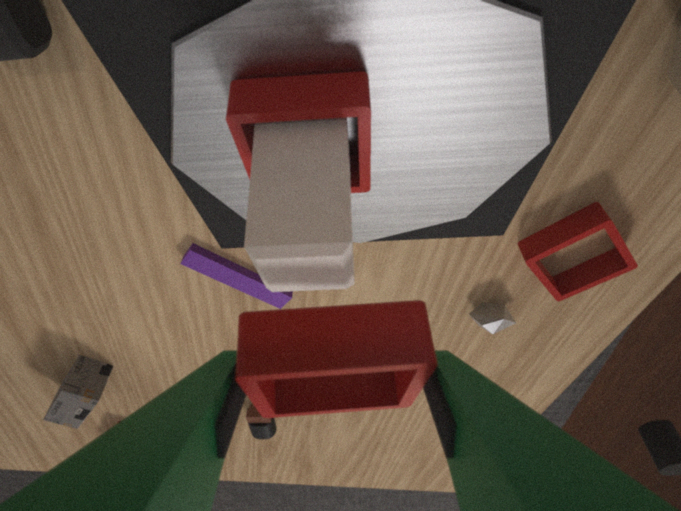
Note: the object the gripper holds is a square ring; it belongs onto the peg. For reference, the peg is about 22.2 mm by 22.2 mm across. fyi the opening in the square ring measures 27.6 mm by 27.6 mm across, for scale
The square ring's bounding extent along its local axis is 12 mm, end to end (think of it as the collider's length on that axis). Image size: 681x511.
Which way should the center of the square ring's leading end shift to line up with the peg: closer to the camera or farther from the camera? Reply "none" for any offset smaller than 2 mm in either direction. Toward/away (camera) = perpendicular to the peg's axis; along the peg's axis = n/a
none
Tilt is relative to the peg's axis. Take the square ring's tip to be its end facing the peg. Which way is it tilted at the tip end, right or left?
left
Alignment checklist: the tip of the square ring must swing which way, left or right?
right
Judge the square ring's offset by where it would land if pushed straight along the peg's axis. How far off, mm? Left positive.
-6.3 mm
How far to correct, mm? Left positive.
6.3 mm
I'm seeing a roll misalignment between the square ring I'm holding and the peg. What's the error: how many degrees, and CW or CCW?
4° CW
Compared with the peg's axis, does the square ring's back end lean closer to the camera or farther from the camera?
Closer
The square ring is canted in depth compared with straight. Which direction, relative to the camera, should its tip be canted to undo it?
Toward the camera
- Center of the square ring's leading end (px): (333, 338)
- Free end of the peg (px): (304, 275)
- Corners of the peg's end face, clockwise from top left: (255, 259), (342, 255), (346, 288), (272, 292)
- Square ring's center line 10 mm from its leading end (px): (336, 386)
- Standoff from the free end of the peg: 14.8 mm
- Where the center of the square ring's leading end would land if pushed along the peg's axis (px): (332, 274)
